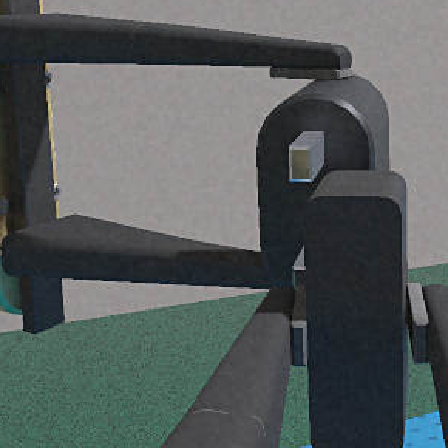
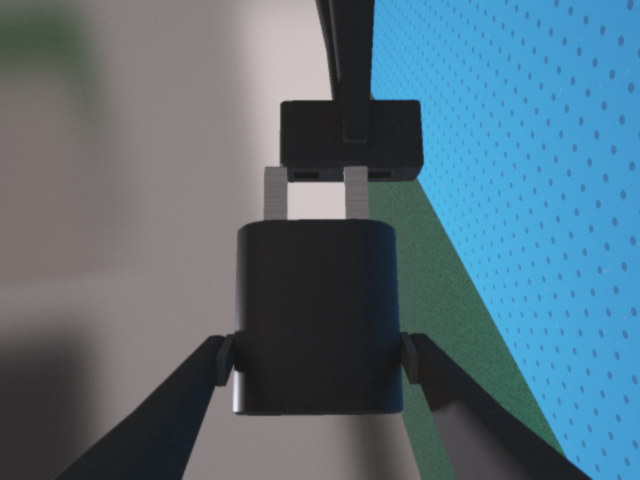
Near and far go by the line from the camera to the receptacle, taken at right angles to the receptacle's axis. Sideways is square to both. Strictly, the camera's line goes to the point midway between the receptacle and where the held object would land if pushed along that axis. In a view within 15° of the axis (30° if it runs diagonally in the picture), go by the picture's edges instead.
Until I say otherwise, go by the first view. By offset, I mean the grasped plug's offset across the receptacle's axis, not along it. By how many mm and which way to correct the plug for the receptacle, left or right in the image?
13.5 mm right
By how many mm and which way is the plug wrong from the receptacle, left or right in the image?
13.5 mm left
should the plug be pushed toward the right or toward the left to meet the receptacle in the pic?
toward the right
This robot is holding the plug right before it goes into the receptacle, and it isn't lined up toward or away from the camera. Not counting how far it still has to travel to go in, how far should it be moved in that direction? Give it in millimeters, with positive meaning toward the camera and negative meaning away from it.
-3.0 mm
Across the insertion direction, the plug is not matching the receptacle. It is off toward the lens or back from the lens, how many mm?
Toward the lens, 3.0 mm.
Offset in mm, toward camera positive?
3.0 mm
